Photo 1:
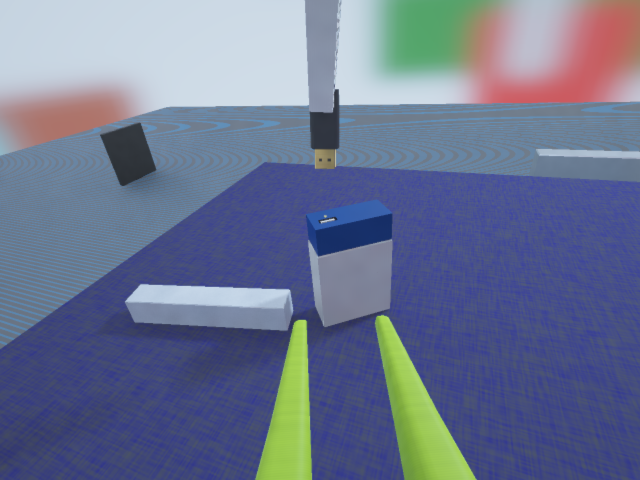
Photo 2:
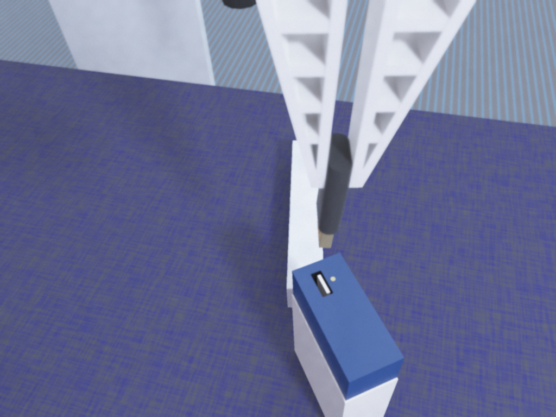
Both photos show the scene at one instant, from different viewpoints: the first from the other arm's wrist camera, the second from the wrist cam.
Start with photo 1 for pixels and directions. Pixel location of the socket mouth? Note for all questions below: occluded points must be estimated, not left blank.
x=327, y=220

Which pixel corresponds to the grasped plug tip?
x=325, y=168

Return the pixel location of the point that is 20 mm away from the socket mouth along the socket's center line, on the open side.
x=325, y=192

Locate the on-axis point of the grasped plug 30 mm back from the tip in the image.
x=324, y=116

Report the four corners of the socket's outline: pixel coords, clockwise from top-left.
x=317, y=220, x=335, y=216, x=338, y=219, x=319, y=223

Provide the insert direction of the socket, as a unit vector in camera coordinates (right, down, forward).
[0.08, 0.86, 0.51]

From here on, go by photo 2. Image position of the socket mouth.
x=321, y=283

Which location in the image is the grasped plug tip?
x=323, y=234

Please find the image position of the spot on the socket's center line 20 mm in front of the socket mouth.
x=322, y=257

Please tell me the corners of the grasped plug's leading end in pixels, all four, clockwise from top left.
x=316, y=221, x=328, y=221, x=330, y=248, x=318, y=248

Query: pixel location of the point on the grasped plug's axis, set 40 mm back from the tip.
x=337, y=161

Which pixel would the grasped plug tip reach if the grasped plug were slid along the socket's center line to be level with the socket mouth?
x=321, y=285

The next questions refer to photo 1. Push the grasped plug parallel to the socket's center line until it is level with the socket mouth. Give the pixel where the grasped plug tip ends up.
x=329, y=220

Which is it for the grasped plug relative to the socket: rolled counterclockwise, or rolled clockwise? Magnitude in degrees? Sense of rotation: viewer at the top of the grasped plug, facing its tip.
clockwise, 22 degrees

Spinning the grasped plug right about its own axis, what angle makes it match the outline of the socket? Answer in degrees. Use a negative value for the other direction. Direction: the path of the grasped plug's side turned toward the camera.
22

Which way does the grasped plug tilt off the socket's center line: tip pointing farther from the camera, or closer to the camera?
closer

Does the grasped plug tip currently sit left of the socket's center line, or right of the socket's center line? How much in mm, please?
right, 0.8 mm

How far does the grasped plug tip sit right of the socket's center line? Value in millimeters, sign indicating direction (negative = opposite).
0.8

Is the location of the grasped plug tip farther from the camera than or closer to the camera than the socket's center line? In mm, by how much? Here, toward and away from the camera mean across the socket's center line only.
closer, 0.2 mm

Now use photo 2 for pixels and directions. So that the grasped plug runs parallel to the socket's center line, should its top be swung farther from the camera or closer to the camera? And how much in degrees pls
farther, 2 degrees

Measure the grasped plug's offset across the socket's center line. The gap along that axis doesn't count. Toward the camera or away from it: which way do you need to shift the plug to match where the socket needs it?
Away

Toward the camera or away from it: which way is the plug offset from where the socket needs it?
Toward
